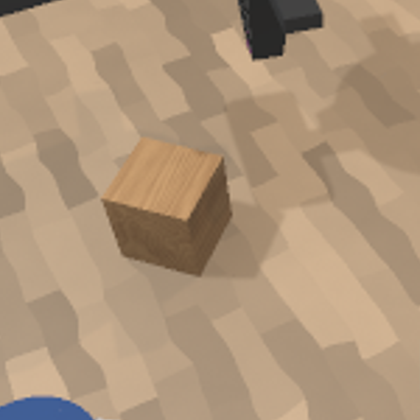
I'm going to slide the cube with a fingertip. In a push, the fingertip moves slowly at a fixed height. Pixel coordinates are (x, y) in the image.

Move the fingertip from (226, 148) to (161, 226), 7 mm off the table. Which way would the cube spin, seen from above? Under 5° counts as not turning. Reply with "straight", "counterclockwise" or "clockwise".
counterclockwise
